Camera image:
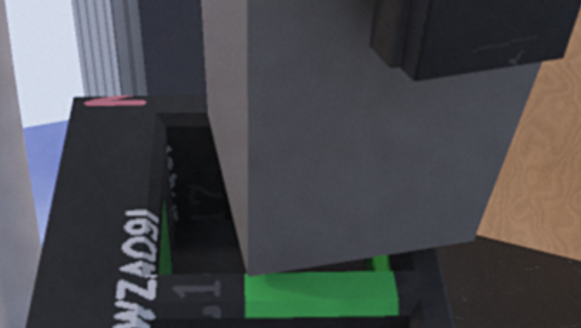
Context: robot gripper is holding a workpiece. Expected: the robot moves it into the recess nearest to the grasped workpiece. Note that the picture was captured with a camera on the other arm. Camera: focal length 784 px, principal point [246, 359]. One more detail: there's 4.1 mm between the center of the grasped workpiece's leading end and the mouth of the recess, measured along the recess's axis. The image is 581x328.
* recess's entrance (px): [272, 184]
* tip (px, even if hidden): [333, 177]
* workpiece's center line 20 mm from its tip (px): [344, 91]
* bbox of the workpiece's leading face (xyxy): [213, 93, 466, 275]
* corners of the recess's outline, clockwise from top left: [164, 118], [372, 115], [401, 263], [152, 266]
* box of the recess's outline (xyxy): [152, 115, 401, 266]
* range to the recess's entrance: 15.6 cm
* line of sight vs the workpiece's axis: 44°
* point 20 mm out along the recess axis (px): [275, 92]
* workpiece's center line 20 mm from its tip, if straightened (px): [342, 80]
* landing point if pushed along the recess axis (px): [331, 194]
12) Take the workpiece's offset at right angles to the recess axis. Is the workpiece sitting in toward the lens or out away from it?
in
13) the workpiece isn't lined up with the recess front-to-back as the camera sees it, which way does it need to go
back, away from the camera
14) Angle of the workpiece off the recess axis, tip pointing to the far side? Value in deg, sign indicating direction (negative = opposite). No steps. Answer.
8
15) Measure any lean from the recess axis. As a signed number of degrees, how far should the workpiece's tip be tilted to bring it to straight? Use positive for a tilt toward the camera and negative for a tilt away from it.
+8°
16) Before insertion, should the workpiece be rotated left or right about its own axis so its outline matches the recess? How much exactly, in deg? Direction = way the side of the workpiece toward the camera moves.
left, 10°
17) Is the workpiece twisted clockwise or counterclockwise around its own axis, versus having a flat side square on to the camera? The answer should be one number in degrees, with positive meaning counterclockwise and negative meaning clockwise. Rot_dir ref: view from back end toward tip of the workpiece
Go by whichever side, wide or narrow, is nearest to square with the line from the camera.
20
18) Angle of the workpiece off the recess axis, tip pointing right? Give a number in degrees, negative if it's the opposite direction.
-1
